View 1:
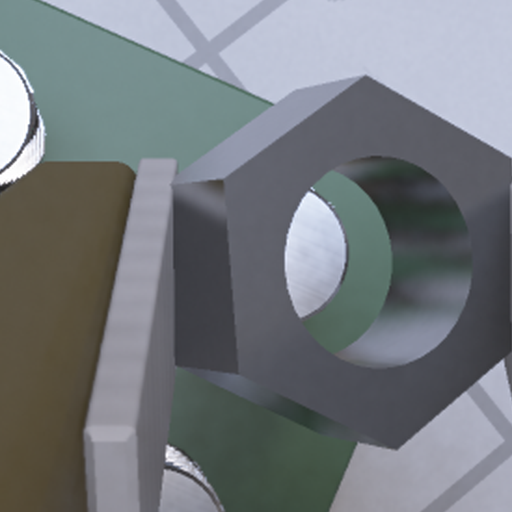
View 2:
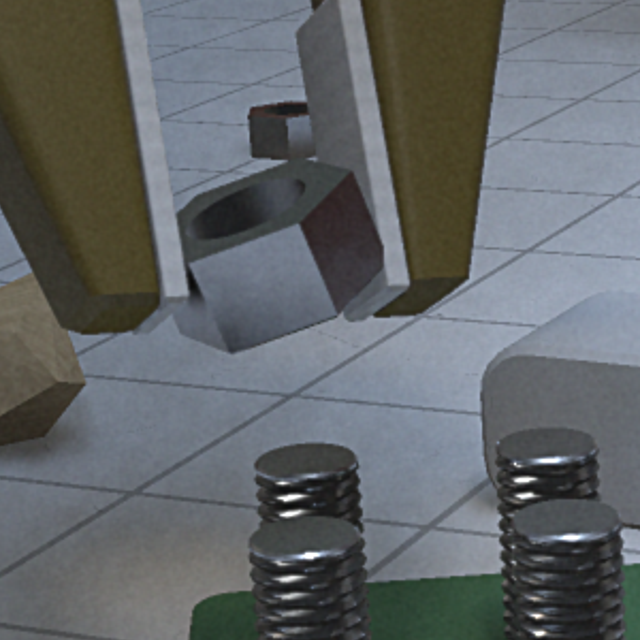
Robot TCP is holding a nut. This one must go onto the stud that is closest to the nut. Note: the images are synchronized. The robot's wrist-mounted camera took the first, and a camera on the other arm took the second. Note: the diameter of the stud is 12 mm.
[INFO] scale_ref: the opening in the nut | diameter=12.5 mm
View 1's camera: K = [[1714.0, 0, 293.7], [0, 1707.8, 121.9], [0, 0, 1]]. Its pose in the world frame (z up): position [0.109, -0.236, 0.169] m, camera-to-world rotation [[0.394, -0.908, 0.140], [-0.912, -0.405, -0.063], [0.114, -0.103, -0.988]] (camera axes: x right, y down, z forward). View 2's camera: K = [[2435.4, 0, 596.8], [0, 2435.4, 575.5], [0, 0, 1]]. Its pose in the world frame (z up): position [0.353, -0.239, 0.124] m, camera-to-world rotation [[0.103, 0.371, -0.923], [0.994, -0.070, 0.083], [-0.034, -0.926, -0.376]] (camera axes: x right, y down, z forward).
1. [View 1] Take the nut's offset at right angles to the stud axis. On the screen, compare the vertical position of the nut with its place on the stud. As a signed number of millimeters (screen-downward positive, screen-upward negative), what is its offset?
+1.3 mm

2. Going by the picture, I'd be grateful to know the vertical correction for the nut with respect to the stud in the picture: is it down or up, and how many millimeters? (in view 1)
Up, 1.3 mm

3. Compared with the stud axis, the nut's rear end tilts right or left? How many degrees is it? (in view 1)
19 degrees right

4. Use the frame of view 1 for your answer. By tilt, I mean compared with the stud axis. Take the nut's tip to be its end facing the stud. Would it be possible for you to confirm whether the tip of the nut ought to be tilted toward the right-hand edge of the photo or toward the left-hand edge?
It ought to be tilted toward the right-hand edge.

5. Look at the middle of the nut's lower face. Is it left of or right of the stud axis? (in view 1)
Left

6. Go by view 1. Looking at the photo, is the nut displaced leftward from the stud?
Yes

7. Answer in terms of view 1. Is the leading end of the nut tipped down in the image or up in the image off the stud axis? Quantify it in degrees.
1 degree up
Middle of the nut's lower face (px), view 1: [306, 261]
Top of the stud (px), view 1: [277, 252]
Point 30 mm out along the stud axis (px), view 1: [328, 238]
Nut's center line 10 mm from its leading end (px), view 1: [379, 261]
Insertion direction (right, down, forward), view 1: [-0.11, 0.10, 0.99]
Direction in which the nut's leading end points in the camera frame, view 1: [-0.42, 0.08, 0.90]
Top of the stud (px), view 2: [304, 535]
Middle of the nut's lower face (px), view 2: [285, 299]
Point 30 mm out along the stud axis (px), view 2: [279, 249]
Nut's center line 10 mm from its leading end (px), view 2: [246, 210]
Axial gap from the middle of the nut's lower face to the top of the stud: 24.5 mm
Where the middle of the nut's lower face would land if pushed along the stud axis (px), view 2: [305, 529]
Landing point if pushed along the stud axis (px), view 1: [268, 268]

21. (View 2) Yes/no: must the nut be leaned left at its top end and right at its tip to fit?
no

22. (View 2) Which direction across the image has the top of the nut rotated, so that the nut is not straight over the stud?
Left
